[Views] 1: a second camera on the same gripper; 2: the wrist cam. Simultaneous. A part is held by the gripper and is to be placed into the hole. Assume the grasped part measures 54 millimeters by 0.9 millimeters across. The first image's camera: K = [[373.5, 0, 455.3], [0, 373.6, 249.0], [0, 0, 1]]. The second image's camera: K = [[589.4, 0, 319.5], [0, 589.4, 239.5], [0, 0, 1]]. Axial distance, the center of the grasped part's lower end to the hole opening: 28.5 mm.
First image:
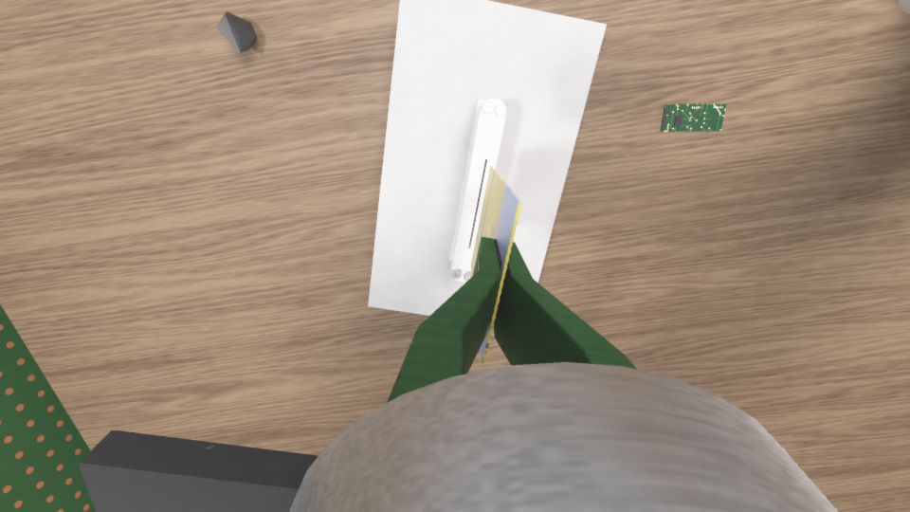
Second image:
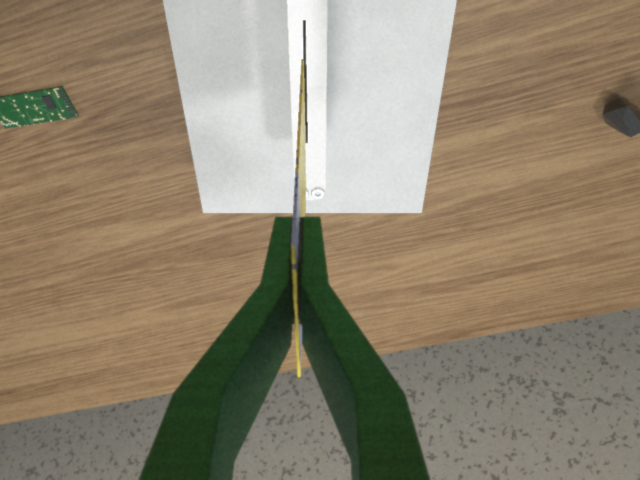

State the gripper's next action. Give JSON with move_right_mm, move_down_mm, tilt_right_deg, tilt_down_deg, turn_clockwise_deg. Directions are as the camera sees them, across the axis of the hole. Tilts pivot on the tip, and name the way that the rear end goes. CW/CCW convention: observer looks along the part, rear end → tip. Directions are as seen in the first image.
{"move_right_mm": 0.0, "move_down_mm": -0.2, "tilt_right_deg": 0, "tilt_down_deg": 0, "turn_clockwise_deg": 0}
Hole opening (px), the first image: [477, 205]
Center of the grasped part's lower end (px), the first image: [480, 217]
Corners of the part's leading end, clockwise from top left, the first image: [489, 168], [491, 168], [472, 263], [470, 263]
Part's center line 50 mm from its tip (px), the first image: [489, 249]
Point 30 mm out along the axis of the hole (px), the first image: [480, 218]
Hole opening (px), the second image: [305, 86]
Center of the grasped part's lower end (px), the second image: [304, 127]
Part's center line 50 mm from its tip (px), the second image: [300, 223]
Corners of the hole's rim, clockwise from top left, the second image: [302, 22], [306, 22], [308, 141], [305, 141]
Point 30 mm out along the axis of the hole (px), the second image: [304, 130]
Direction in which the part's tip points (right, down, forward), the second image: [0.00, -0.71, 0.71]
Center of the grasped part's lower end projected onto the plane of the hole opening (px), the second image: [305, 86]
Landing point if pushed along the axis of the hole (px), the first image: [477, 205]
